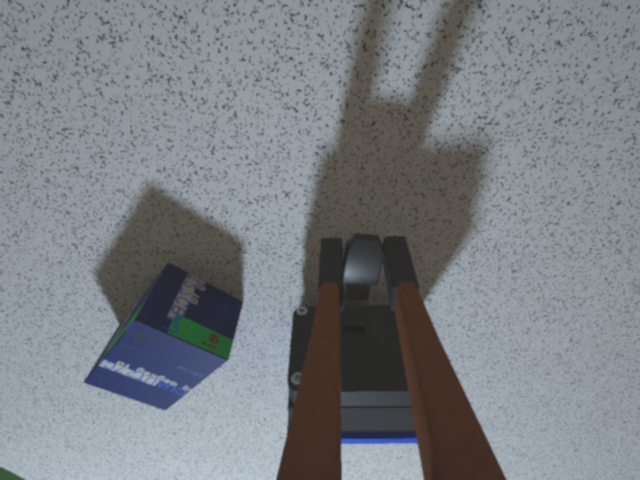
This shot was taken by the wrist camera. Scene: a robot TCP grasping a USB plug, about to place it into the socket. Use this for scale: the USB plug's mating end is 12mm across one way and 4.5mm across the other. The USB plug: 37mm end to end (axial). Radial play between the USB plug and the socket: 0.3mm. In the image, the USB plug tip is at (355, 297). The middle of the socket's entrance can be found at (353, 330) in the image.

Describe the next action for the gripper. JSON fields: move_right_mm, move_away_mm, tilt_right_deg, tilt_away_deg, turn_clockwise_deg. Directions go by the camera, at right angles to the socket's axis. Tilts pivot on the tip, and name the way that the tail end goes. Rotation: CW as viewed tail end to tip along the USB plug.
{"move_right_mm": 0.1, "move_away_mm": -0.7, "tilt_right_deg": -5, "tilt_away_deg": -4, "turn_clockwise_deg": -2}

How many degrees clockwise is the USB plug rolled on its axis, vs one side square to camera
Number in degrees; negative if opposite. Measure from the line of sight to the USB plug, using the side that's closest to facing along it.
-10

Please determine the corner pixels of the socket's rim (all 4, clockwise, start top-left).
(342, 326), (364, 326), (365, 333), (342, 334)

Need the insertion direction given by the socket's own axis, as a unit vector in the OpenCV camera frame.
[0.02, 0.81, 0.59]

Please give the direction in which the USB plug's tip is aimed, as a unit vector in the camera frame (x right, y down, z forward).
[-0.07, 0.84, 0.54]

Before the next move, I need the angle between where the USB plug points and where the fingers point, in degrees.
95

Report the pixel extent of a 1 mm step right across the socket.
1.8

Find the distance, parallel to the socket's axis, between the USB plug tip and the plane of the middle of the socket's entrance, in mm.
25.9 mm

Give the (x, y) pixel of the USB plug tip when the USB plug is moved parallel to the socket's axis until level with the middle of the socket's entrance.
(353, 329)

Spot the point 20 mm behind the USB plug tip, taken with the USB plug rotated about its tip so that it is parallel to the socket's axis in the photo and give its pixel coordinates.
(357, 267)

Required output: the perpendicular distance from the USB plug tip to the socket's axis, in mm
0.7
